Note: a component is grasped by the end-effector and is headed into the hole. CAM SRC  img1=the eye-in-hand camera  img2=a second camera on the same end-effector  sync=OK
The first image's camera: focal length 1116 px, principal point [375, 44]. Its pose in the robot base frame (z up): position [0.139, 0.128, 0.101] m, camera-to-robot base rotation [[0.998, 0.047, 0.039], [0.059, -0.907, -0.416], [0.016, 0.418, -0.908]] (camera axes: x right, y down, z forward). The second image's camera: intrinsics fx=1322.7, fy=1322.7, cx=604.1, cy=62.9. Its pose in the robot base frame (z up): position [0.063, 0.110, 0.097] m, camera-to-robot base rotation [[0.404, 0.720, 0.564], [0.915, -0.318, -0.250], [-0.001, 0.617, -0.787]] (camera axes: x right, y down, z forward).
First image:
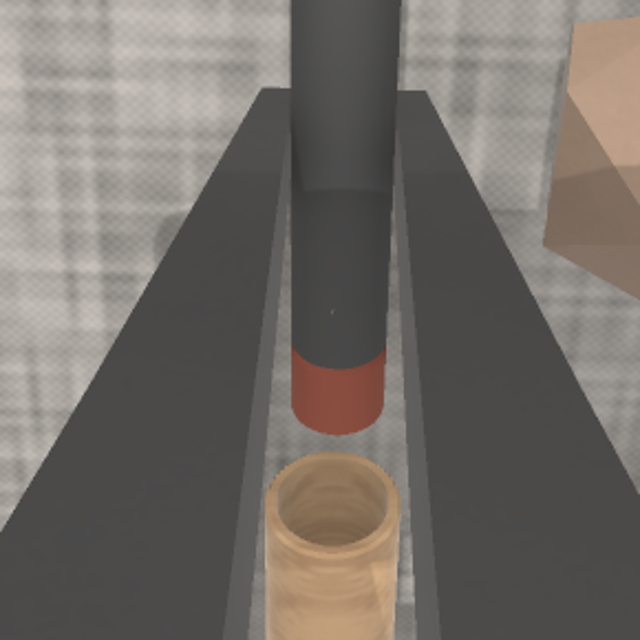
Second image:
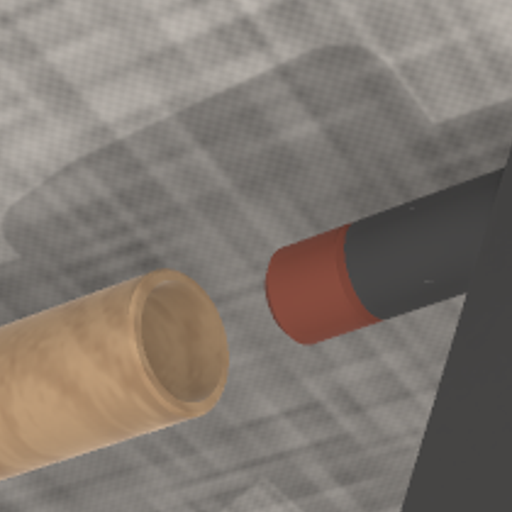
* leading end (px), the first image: [337, 408]
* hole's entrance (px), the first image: [332, 499]
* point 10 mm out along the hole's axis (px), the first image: [334, 431]
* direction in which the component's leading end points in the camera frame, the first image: [-0.03, 0.91, 0.42]
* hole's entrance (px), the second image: [183, 340]
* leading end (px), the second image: [289, 298]
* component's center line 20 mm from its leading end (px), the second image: [466, 236]
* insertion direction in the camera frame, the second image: [-0.90, 0.34, 0.27]
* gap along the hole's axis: 12.2 mm
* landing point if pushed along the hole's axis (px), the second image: [188, 333]
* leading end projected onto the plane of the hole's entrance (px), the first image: [335, 491]

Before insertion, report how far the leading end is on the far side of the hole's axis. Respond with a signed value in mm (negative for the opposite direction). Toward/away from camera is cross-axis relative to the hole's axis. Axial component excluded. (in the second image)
1.0
